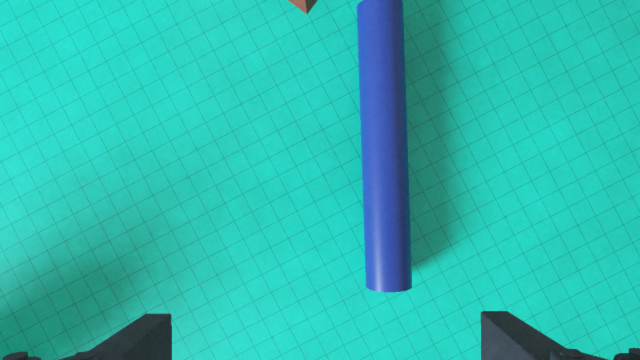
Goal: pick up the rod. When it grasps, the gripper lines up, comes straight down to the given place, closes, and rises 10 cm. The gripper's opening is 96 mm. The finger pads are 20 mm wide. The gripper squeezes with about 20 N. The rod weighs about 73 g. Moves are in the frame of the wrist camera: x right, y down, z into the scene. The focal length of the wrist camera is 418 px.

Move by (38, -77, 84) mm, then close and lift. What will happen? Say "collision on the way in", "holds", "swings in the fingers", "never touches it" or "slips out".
never touches it
